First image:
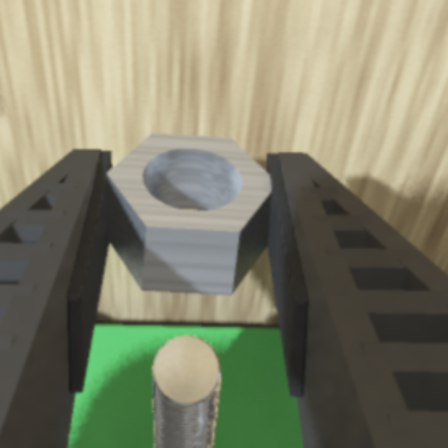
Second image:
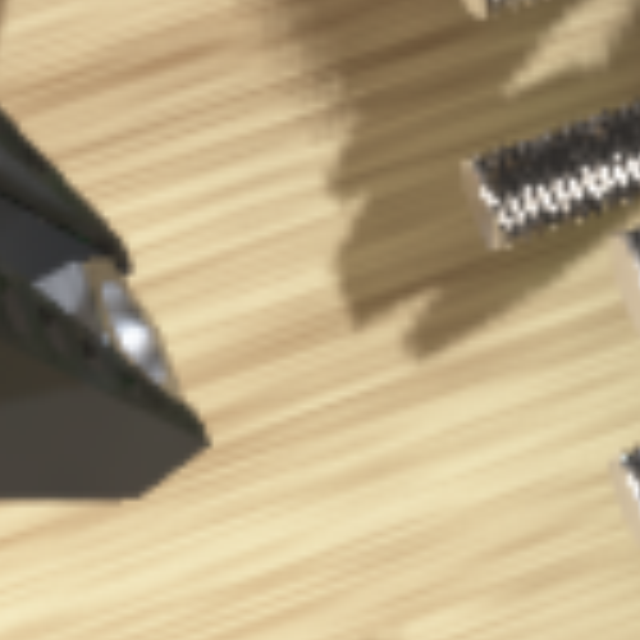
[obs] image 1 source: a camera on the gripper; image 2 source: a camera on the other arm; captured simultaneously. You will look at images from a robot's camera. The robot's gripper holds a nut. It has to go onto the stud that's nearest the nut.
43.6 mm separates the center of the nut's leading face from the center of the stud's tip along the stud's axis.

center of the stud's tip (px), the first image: (186, 368)
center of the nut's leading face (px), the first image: (186, 240)
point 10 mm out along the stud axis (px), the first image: (187, 344)
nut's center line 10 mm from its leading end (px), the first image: (192, 179)
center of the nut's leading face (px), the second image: (134, 331)
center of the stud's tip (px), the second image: (478, 205)
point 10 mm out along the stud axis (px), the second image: (400, 233)
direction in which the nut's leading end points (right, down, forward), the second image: [0.88, -0.45, -0.18]
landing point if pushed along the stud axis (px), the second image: (480, 210)
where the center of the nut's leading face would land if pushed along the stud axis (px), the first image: (182, 368)
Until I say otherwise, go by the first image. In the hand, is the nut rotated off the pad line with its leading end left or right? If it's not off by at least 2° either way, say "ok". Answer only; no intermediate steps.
left
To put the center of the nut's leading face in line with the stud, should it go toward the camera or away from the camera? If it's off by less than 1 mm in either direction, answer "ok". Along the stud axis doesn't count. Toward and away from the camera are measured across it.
ok
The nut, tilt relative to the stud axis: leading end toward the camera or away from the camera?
toward
